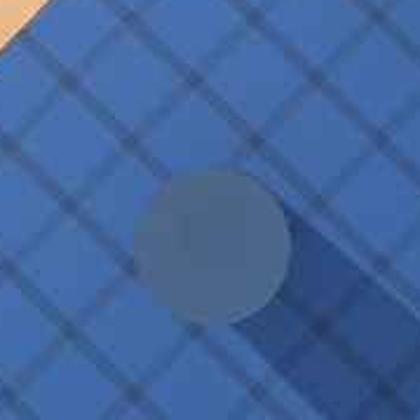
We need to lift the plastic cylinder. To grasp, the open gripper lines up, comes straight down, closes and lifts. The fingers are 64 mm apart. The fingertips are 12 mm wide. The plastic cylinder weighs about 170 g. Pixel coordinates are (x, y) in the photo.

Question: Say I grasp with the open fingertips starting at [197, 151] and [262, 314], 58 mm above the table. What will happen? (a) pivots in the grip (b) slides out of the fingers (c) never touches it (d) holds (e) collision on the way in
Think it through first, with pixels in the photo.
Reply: Way in: clear.
The fingers overlap it by 29 mm from their tips.
Width at the pads: 51 mm
Once gripped, the pads press on it head-on.
Weight: about 170 g
Center of mass: [216, 235], 6 mm horizontally from the middle of where it's gripped
The pads can hold that.
Answer: d
